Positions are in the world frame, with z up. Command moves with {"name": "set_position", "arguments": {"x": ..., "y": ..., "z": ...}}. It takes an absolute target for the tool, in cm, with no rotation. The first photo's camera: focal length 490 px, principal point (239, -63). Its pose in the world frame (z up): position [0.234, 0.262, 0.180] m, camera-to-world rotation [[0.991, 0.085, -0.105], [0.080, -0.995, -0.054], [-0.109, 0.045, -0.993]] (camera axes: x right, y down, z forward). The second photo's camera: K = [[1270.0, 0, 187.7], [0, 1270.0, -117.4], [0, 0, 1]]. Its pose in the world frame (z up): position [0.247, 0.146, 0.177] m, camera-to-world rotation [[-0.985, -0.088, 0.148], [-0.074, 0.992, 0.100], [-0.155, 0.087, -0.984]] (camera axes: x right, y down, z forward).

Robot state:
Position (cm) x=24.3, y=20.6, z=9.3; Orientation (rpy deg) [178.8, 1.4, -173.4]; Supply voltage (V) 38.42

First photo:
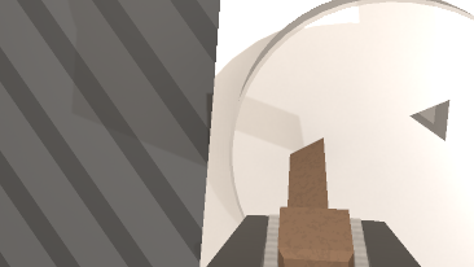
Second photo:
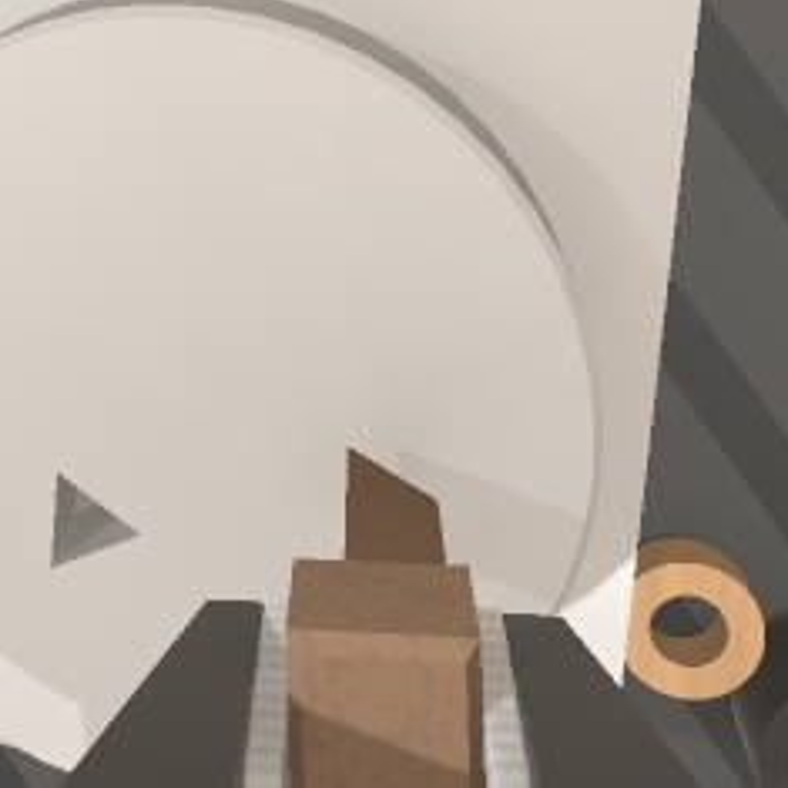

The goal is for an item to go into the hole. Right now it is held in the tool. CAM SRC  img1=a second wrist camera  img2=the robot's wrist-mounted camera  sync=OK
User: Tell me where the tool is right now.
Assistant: x=24.3, y=20.6, z=9.3
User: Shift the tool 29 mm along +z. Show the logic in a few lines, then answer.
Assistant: Now at x=24.3, y=20.6, z=9.3
Move by x=0.0, y=0.0, z=2.9
x: 24.3 + 0.0 = 24.3
y: 20.6 + 0.0 = 20.6
z: 9.3 + 2.9 = 12.2
Answer: {"name": "set_position", "arguments": {"x": 24.3, "y": 20.6, "z": 12.2}}
